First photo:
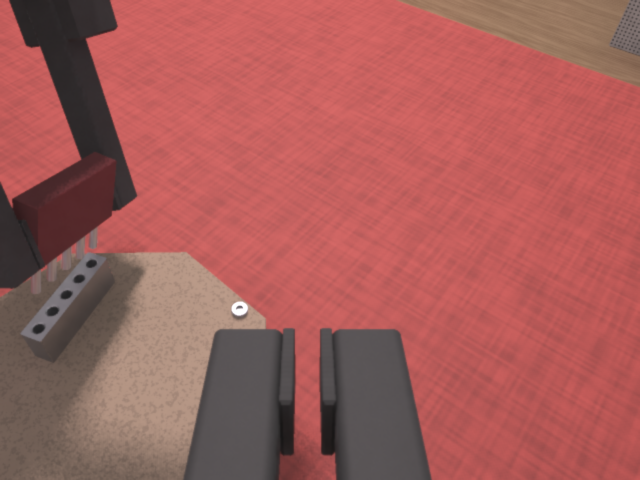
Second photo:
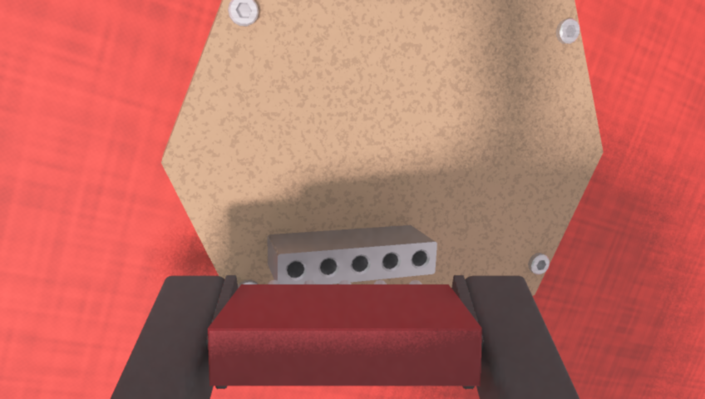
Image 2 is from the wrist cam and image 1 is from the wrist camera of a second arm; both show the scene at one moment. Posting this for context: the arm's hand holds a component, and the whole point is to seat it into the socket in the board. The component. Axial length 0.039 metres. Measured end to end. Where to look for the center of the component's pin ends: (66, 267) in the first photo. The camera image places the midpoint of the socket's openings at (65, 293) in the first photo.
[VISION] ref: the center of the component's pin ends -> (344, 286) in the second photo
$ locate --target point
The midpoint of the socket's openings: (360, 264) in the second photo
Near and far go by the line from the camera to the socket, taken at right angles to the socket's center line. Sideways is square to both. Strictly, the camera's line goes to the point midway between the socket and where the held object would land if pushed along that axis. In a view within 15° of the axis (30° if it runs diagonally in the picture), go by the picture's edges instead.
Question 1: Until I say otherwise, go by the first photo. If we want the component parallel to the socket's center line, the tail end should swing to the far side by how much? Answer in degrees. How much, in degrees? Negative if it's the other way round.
-4
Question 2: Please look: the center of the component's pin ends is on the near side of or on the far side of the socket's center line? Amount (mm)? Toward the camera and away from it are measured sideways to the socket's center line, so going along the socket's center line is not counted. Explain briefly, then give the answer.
The first photo: leading end at (66, 267), socket at (65, 293)
The second photo: leading end at (344, 286), socket at (360, 264)
Let g be the gap along the axis, d the offset away from the first photo's camera, and s the offset to the right in the first photo
s ≈ 4.1 mm
In the first photo it looks 8.9 mm out along the axis: 0.66 g + 0.75 d - 0.01 s = 8.9
In the second photo it looks -6.0 mm across the axis (right is positive): -0.97 d - 0.22 s = -6.0
Solving: g = 7.6 mm, d = 5.3 mm
Answer: 5.3 mm to the far side
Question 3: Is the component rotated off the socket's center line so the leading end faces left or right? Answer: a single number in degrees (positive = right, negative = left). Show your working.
Leading end at (66, 267)
30 mm back along its center line: (68, 199)
If it were straight, that would be at (39, 210)
The difference has a component of 31.1 px right
At about 3.2 px/mm, that's 31.1 / 3.2 = 9.7 mm
Its tail end leans asin(9.7 / 30) = 19° that way, so its leading end points left
Answer: -19
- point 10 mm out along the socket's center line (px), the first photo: (57, 277)
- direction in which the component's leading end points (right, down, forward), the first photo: [-0.26, 0.79, 0.55]
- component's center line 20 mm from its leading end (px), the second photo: (344, 316)
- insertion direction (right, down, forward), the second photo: [-0.30, -0.23, 0.93]
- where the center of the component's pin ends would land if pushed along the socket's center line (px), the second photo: (335, 274)
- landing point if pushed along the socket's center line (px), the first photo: (72, 279)
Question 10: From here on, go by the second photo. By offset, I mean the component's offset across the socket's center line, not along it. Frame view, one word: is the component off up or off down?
down
